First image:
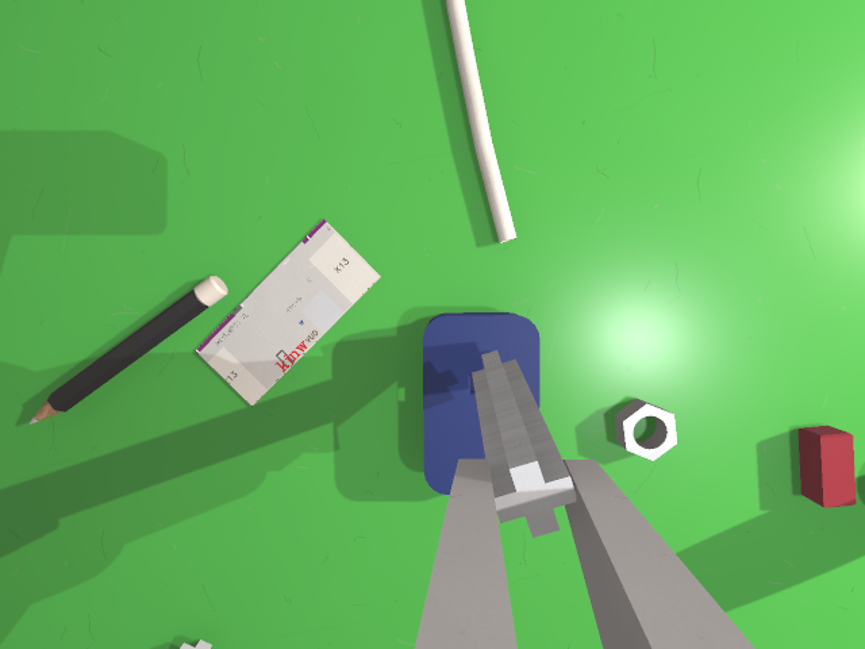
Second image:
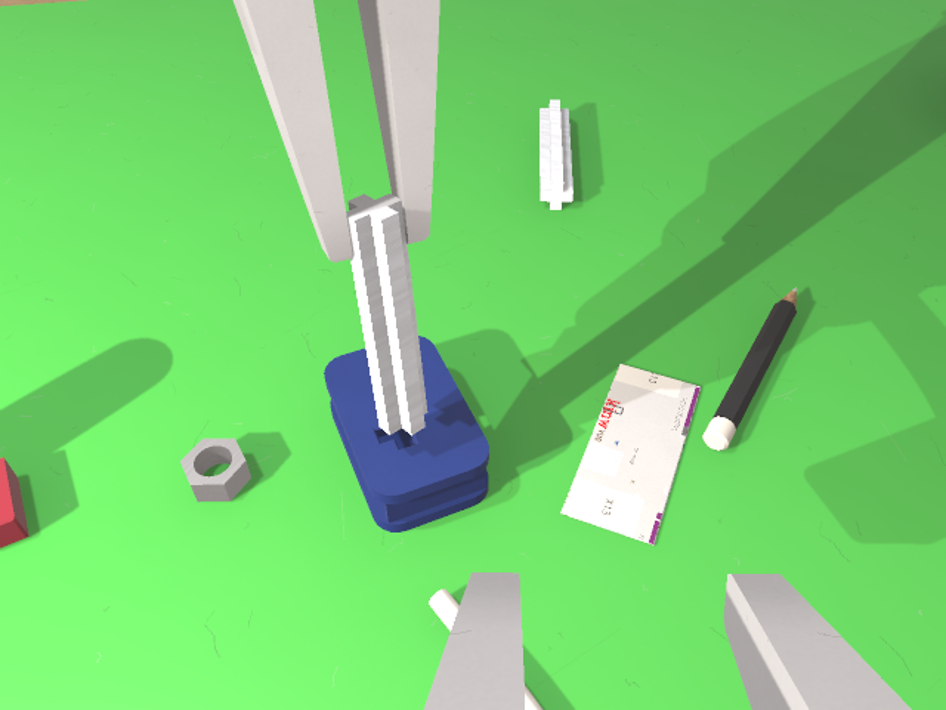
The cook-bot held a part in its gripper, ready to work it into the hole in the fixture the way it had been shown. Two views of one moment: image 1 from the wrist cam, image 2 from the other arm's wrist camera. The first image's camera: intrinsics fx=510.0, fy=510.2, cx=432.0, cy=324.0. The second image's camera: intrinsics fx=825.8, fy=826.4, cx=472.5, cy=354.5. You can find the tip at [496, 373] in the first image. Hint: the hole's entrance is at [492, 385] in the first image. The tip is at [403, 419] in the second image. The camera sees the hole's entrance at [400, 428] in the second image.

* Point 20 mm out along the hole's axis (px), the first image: [498, 397]
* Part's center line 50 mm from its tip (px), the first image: [516, 440]
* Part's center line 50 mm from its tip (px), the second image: [384, 287]
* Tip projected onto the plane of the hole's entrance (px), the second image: [406, 442]
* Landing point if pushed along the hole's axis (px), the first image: [492, 367]
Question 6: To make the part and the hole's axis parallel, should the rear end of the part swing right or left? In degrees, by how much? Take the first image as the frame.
Right, 0.4°
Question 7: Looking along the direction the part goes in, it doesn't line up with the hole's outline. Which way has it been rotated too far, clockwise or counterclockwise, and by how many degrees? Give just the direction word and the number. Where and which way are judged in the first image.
counterclockwise 18.3
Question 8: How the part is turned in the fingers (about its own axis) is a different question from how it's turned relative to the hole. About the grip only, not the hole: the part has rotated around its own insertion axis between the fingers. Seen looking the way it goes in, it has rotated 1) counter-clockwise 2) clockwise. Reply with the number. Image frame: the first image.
1
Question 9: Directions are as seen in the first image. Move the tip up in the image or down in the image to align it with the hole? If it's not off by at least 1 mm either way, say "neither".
Down
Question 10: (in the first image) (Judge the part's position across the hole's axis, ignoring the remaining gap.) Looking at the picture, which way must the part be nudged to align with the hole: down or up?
Down
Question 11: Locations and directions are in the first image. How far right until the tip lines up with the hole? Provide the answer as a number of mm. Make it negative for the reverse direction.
-0.1
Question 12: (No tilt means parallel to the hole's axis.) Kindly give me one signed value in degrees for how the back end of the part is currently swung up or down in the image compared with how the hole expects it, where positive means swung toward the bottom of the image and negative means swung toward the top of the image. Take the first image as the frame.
+8.7°
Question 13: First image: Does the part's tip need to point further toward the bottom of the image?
Yes
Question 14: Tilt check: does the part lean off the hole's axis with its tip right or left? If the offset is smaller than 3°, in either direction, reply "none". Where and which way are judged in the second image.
none
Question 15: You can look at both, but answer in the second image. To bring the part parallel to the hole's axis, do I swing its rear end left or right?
Right
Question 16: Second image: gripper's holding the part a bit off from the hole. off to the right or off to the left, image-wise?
to the right
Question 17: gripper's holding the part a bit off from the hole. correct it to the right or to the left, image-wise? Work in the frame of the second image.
to the left
